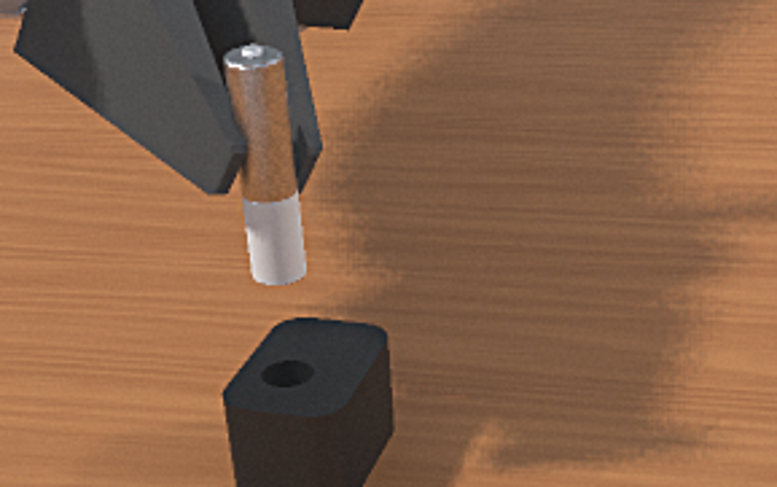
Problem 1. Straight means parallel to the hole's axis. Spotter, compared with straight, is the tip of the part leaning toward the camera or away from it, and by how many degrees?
Away from the camera, 2.5°
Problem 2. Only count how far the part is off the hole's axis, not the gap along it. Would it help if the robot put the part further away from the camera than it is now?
Yes
